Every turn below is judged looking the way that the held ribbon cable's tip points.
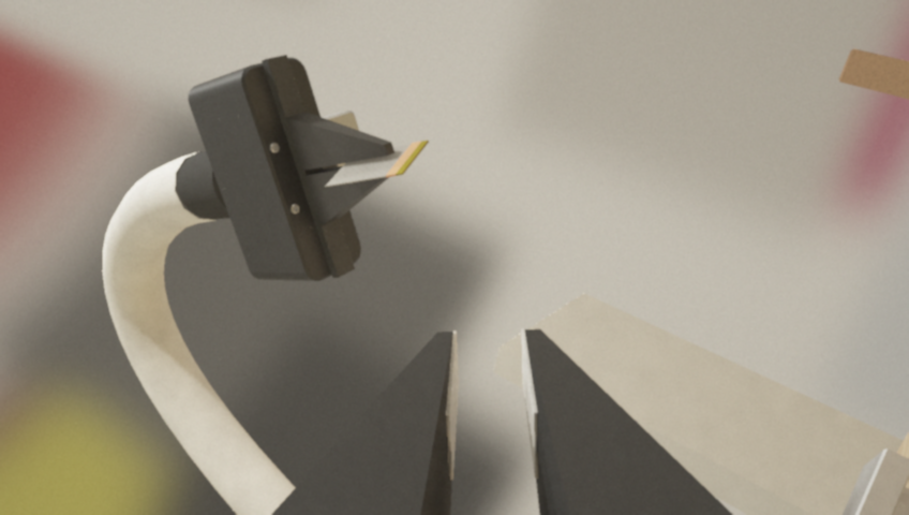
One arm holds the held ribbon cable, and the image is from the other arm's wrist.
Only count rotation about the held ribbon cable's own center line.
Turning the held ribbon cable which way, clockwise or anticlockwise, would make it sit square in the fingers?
Anticlockwise
